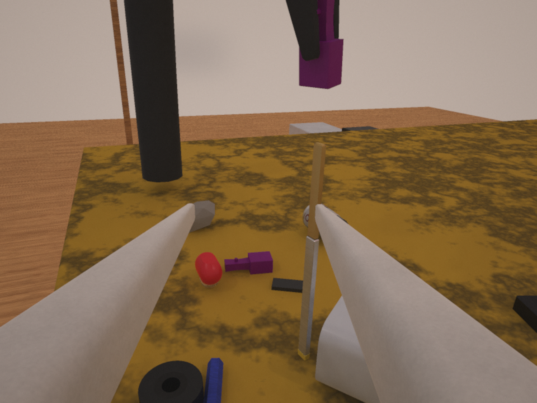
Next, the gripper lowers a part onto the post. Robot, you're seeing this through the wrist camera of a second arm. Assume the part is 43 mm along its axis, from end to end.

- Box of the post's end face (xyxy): [314, 141, 326, 145]
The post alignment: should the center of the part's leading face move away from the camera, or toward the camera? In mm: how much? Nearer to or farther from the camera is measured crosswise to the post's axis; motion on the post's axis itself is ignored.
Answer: Can't tell exactly from this view: somewhere between 5.0 mm toward and 6.0 mm away. A closer look or another angle would help.
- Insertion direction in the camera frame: [-0.02, 0.93, 0.38]
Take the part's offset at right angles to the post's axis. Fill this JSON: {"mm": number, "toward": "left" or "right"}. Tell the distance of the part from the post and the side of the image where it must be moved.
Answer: {"mm": 2.3, "toward": "right"}
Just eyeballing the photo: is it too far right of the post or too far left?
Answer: It's too far left.
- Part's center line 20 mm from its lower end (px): (321, 42)
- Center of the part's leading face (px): (320, 84)
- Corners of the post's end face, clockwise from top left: (314, 142), (318, 141), (326, 144), (322, 145)
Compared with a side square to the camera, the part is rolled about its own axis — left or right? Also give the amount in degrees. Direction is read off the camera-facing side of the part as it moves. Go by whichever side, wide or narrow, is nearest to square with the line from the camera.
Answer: 30° left
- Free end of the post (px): (320, 143)
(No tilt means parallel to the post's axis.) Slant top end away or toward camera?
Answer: away
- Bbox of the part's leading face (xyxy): [298, 80, 342, 89]
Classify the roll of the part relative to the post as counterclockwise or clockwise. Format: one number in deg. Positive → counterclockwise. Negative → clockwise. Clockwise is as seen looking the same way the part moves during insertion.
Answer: 18
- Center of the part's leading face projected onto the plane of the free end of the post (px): (315, 142)
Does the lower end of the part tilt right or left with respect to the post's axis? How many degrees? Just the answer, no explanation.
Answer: 3° right
